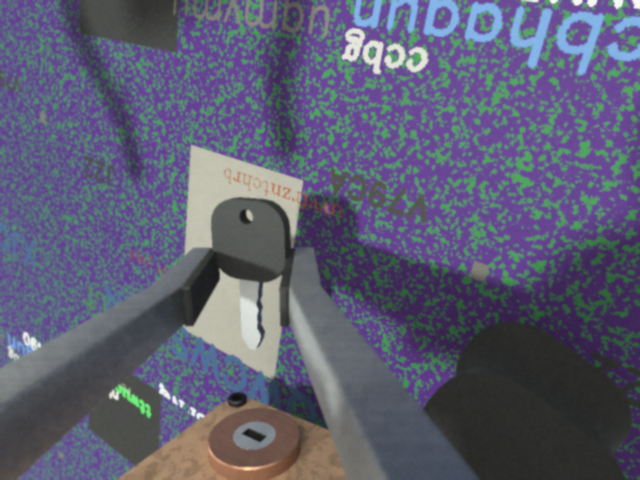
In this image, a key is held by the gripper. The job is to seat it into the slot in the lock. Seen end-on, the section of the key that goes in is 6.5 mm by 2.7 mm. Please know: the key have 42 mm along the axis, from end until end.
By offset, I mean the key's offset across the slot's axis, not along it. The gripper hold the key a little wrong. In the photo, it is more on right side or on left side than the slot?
Right side

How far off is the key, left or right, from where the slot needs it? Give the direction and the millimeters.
1 mm right

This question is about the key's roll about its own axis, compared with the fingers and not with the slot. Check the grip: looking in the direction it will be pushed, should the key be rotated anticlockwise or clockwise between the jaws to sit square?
It should be rotated anticlockwise between the jaws.

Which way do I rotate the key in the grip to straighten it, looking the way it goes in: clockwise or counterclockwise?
counterclockwise

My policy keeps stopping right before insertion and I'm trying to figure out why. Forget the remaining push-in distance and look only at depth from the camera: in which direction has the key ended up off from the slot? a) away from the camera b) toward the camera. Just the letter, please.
a

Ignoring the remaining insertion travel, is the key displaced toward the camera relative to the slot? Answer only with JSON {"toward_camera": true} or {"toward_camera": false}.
{"toward_camera": false}

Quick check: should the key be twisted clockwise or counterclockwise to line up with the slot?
clockwise

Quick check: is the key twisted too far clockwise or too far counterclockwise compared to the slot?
counterclockwise
